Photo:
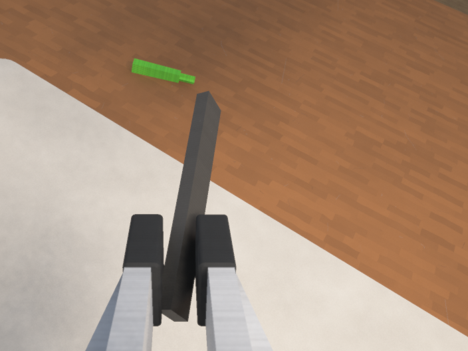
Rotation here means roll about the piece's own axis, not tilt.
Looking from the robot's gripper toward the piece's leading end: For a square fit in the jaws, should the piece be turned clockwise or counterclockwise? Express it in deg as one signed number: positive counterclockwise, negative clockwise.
-29
